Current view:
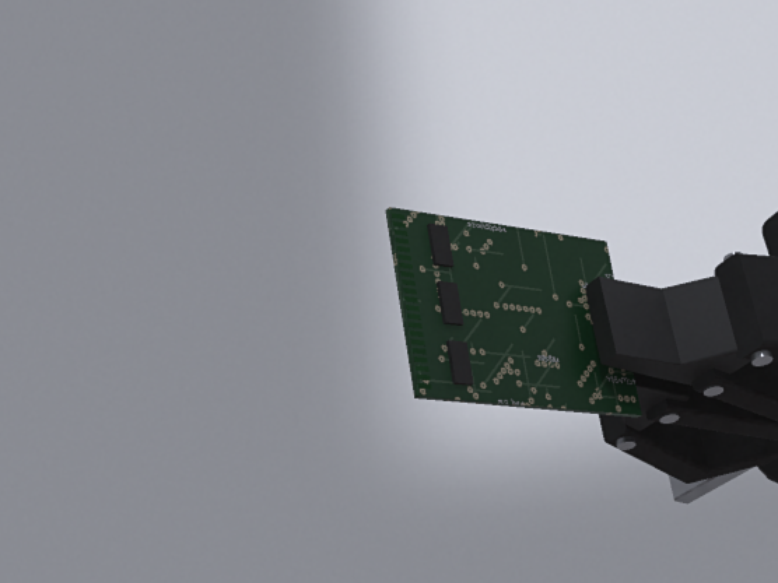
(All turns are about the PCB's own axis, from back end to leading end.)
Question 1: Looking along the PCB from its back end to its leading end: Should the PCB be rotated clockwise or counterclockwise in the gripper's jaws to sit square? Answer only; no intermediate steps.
clockwise
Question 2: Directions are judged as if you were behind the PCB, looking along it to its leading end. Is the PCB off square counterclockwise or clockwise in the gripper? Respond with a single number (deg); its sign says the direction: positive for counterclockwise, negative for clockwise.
9
